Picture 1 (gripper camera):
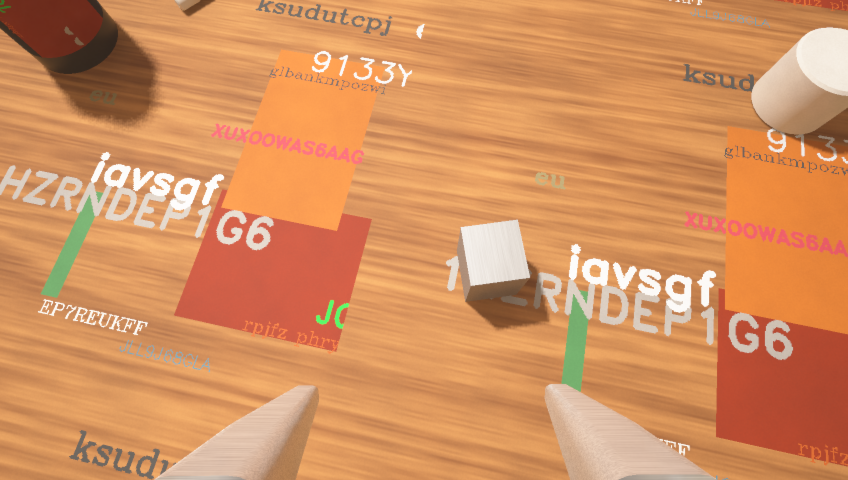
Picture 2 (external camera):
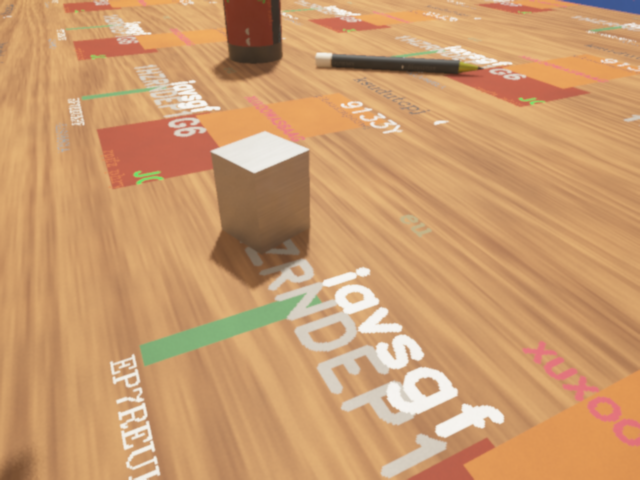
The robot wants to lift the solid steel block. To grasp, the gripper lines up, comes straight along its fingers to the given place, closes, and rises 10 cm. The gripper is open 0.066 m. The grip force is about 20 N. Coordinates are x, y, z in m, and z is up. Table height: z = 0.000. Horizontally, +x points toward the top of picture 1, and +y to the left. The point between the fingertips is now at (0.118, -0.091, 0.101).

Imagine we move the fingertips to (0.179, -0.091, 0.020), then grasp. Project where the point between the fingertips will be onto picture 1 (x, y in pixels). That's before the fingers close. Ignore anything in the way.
(429, 264)

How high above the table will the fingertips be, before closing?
0.020 m

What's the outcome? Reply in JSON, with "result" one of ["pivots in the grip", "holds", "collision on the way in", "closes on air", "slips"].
{"result": "collision on the way in"}

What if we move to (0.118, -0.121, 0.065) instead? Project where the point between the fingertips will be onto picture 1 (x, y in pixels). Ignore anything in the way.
(513, 393)
